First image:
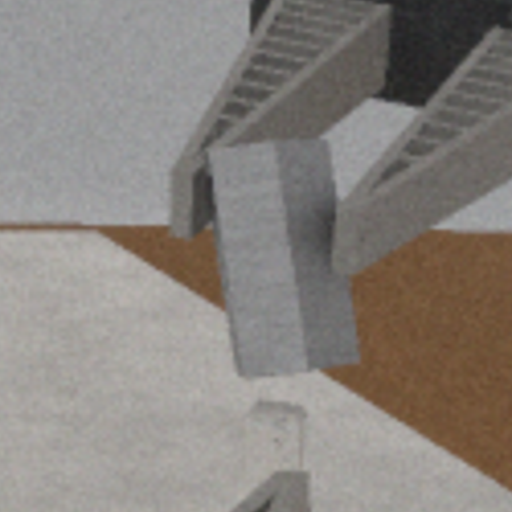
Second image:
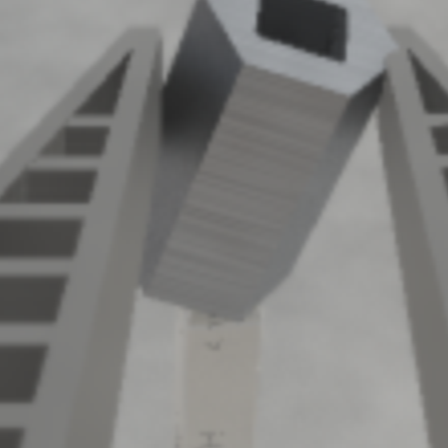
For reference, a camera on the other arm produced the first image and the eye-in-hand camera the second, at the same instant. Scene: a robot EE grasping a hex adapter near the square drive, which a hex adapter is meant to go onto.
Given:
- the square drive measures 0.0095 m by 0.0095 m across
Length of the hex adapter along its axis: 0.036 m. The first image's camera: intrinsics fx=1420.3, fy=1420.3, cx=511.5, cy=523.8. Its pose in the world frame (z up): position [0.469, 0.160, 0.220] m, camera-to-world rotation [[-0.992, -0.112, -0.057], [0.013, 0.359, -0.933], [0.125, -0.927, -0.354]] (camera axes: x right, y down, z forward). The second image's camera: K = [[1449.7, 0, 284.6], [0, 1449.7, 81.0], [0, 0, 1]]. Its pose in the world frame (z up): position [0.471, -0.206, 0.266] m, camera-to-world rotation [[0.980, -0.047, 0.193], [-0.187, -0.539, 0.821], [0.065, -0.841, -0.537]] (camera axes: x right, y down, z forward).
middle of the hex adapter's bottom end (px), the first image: (298, 368)
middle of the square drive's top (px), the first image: (277, 406)
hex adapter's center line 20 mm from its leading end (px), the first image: (279, 248)
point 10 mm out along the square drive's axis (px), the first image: (281, 349)
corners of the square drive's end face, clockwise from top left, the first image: (257, 397), (303, 403), (297, 416), (250, 410)
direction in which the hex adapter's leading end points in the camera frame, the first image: [0.12, 0.97, 0.20]
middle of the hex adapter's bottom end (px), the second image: (200, 251)
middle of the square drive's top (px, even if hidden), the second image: (220, 286)
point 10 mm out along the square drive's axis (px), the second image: (223, 222)
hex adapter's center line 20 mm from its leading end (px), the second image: (253, 132)
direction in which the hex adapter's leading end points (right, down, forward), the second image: [-0.33, 0.73, 0.60]
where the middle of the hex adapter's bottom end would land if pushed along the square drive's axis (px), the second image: (198, 294)
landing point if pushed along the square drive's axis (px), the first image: (295, 407)

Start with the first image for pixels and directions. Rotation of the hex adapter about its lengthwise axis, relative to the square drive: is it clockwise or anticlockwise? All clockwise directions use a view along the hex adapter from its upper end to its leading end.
clockwise

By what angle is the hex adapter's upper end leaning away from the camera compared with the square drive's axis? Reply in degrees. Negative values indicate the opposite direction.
+11

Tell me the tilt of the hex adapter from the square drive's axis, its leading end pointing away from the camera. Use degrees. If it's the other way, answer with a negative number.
-11

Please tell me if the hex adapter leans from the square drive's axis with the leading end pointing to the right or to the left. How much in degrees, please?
13° right

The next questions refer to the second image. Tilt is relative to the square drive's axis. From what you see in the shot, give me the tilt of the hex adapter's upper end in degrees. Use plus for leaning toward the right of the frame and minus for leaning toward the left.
15°

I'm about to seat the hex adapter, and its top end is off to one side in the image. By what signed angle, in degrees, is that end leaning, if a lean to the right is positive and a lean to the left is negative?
15°
